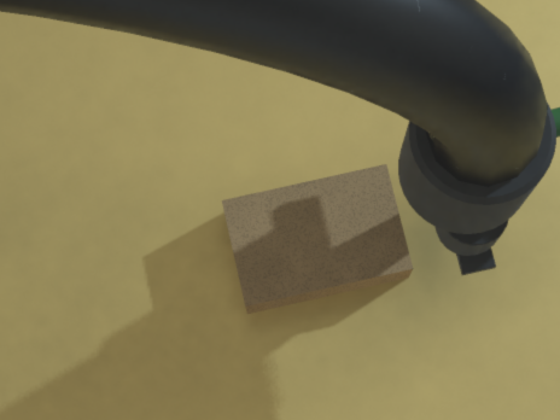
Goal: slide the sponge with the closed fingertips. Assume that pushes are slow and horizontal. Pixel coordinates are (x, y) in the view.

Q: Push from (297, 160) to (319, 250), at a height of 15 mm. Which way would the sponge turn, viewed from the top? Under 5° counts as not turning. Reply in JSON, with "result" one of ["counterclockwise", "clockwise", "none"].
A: {"result": "none"}
